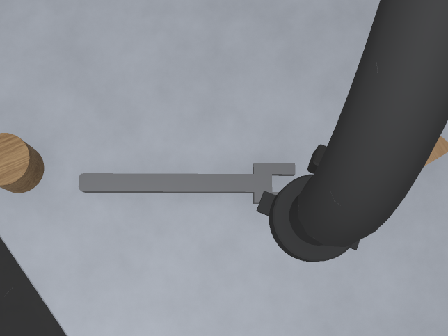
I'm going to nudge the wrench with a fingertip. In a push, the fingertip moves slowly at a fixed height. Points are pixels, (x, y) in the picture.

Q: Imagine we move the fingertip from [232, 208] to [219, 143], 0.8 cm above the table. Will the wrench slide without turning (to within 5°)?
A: No.
